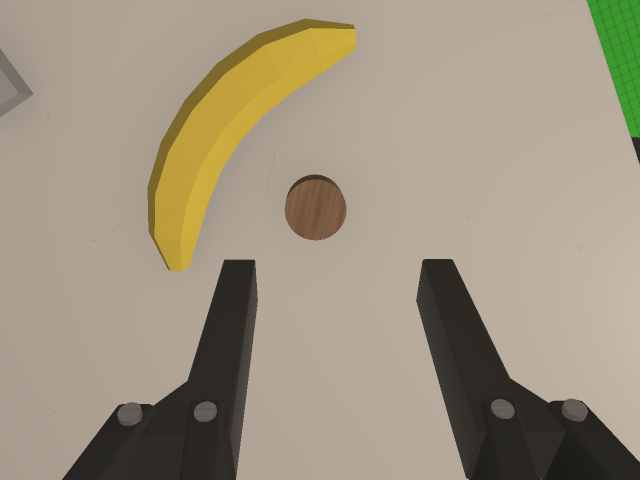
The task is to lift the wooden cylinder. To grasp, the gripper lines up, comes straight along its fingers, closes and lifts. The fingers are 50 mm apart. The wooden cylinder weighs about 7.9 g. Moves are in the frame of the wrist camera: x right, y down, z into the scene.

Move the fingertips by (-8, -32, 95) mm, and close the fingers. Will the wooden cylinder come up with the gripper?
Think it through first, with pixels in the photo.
Open fingertips: (263, 201) and (364, 201)
Their height above the table: 5 mm
Way in: clear.
The fingers overlap it by 19 mm from their tips.
Width at the pads: 28 mm
Once gripped, the pads press on it head-on.
Weight: about 7.9 g
Center of mass: (315, 206)
The pads can hold that.
Answer: Yes
